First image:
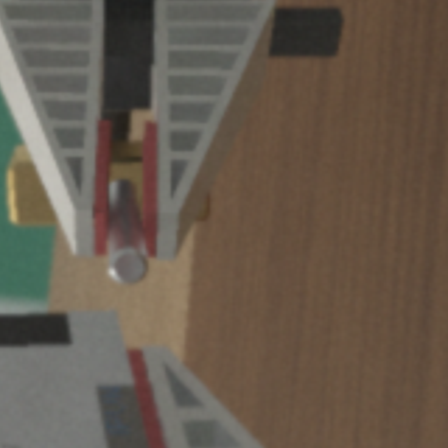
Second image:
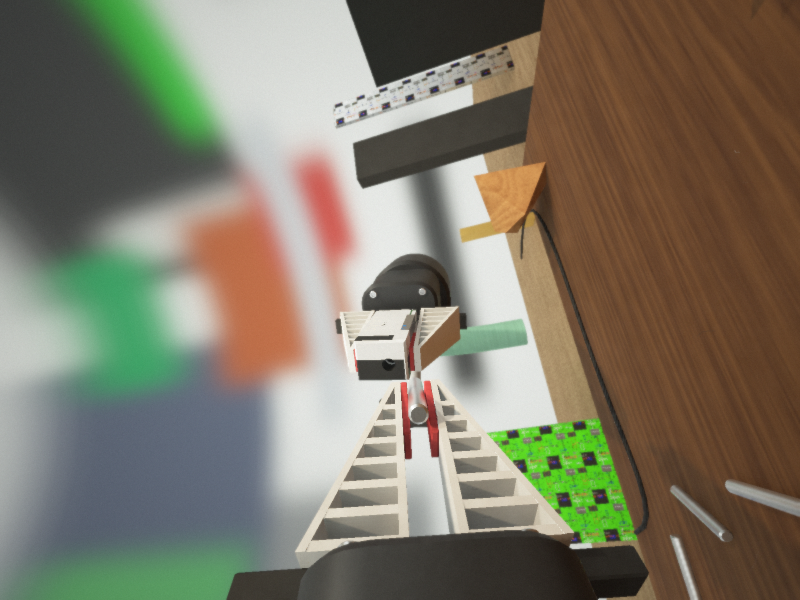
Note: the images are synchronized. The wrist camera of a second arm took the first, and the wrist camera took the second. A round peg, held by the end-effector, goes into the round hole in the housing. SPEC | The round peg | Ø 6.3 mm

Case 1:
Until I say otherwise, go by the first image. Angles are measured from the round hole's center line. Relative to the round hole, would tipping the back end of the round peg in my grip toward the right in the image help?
No
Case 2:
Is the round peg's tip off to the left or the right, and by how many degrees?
The left, 5°
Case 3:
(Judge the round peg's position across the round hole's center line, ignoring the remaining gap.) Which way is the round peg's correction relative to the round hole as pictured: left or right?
Left
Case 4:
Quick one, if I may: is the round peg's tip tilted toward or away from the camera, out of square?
Toward
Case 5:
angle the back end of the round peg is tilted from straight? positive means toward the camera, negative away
-17°
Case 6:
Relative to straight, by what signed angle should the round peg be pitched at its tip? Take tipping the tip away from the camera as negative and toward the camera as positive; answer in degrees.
-17°
